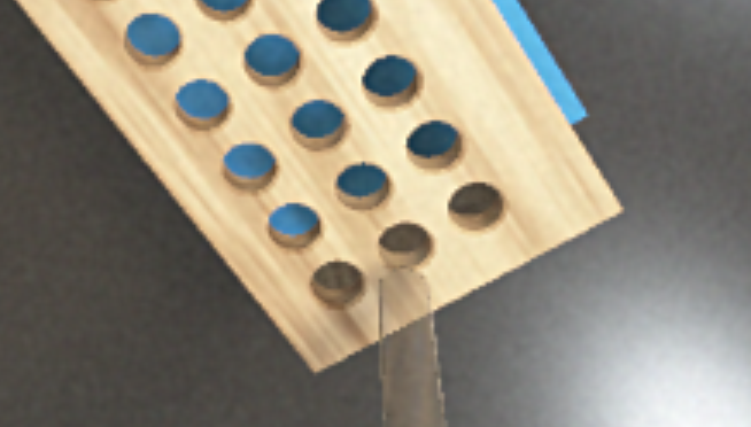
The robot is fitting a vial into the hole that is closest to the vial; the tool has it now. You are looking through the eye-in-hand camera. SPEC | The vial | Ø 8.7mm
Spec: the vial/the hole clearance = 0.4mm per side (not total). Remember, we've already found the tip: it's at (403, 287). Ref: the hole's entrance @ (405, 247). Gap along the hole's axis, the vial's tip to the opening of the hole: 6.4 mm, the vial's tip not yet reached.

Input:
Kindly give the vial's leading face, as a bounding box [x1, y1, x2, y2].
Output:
[380, 267, 426, 306]
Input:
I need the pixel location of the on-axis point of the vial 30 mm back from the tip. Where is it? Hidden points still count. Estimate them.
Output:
(412, 396)
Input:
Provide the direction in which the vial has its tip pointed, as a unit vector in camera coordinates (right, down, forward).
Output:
[0.12, -0.42, 0.90]
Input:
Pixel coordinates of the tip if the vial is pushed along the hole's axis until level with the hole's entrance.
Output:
(398, 267)
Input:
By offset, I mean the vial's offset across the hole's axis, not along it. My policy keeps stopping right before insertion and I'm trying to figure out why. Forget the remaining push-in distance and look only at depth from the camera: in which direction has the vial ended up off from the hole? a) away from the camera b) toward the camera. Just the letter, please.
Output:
a
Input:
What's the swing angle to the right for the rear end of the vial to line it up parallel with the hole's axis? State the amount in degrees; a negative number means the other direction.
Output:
+4
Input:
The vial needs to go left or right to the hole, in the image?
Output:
Right
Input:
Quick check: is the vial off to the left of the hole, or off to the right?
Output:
It's off to the left.
